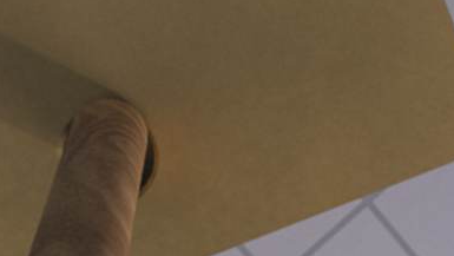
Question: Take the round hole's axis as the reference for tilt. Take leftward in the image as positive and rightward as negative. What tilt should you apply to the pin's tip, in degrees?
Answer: -4°

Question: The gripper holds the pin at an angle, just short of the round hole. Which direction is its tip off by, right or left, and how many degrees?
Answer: Left, 4 degrees

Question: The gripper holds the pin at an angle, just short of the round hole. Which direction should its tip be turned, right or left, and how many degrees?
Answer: Right, 4 degrees

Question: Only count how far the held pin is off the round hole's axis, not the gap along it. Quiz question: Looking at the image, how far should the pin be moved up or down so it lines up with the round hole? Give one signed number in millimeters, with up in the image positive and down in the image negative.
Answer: -3.2 mm

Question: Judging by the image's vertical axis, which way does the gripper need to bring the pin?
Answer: Down

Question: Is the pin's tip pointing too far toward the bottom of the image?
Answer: No

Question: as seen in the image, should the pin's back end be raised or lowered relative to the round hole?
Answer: it should be raised.
